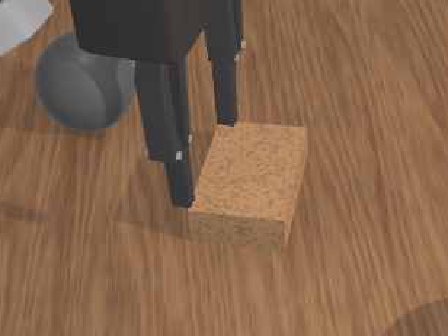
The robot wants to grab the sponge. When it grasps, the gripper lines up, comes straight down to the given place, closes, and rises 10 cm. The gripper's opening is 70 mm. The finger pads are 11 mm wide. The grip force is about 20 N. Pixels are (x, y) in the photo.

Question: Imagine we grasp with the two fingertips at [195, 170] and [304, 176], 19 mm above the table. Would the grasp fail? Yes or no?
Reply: No
